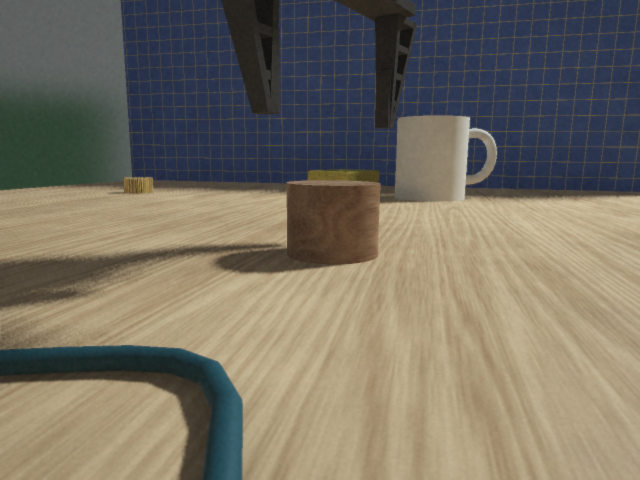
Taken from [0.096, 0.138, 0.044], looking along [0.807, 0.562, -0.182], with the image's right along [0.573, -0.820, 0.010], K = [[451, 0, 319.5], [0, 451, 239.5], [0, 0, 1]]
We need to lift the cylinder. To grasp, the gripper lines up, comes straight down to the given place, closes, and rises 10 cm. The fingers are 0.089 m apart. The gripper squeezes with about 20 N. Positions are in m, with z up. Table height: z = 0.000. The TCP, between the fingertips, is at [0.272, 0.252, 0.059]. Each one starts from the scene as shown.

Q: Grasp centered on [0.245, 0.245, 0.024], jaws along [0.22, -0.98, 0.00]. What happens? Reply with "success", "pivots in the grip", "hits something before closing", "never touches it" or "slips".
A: slips

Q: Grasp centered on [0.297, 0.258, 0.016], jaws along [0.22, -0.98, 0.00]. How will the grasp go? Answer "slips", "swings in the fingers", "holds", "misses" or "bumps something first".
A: misses

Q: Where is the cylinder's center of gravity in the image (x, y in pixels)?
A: [332, 218]

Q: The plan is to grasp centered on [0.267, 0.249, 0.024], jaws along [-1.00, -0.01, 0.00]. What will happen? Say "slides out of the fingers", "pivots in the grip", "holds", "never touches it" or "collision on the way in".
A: holds

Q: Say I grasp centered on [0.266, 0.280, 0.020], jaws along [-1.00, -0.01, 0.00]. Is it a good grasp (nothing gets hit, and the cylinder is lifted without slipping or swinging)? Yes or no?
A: No

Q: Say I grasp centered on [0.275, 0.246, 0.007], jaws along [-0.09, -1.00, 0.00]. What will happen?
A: It's held firmly, and lifts cleanly.

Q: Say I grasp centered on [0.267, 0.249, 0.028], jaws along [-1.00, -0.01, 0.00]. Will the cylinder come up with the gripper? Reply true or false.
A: true

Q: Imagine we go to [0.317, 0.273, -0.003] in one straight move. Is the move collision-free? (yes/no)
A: no

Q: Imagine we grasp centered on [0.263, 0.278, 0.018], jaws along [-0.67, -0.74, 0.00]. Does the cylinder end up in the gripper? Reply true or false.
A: false

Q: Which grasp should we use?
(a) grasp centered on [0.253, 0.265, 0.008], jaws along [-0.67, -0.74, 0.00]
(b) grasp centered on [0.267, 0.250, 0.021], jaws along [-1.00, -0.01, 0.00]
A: (b)
